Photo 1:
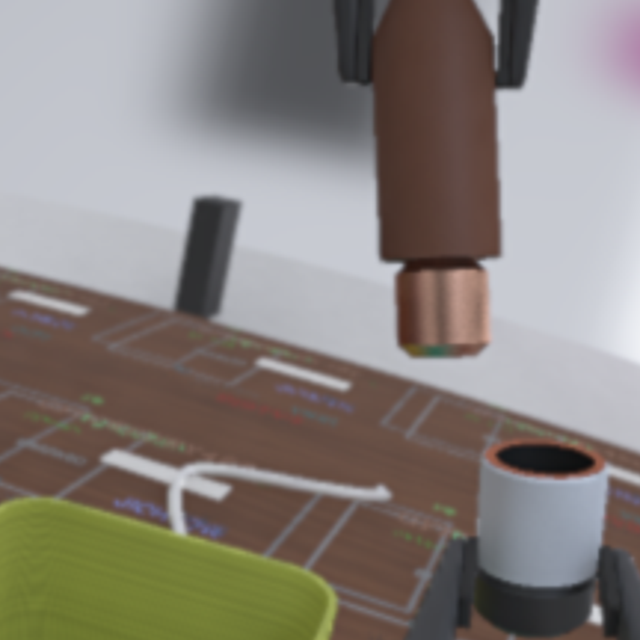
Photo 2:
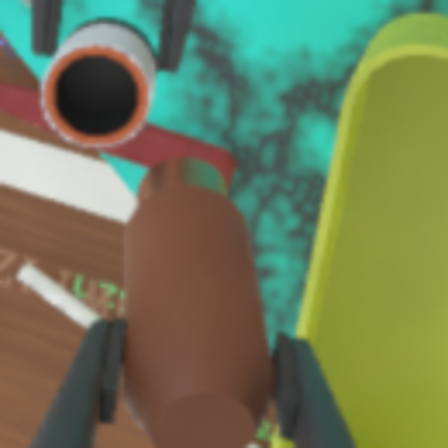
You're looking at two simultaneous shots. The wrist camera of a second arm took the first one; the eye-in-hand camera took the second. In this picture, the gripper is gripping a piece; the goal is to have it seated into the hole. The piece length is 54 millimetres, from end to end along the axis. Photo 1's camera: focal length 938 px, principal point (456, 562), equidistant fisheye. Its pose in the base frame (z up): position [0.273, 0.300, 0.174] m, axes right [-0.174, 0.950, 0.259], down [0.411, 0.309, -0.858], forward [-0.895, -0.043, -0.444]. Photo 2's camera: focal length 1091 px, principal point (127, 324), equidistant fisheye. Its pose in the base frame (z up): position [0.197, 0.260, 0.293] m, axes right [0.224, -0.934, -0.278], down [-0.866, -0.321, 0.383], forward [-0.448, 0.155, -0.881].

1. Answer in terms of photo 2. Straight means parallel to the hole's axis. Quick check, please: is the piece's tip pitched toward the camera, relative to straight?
Yes
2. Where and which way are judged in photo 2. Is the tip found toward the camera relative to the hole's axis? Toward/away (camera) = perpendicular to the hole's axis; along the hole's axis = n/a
no
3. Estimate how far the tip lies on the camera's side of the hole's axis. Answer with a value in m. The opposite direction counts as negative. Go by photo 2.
-0.0088
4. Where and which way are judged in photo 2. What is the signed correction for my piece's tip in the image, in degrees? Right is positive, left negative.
6°
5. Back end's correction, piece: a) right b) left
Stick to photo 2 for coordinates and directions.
b
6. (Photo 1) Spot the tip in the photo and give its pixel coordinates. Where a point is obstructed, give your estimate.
(444, 357)
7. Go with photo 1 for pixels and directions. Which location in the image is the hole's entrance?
(545, 458)
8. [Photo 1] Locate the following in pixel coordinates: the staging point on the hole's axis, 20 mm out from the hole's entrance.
(556, 312)
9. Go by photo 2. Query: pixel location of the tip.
(181, 189)
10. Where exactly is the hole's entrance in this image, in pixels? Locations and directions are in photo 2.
(96, 96)
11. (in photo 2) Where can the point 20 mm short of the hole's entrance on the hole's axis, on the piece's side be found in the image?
(82, 131)
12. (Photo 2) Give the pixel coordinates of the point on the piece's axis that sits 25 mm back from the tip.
(190, 284)
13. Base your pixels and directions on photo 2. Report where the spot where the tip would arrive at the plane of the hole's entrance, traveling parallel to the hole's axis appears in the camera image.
(182, 167)
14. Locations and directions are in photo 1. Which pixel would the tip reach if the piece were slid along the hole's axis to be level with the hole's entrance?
(441, 430)
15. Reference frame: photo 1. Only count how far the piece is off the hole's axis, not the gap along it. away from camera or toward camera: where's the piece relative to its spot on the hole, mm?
away from camera, 10.0 mm
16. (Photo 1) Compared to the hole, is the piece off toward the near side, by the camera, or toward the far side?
Toward the far side, 10.0 mm.
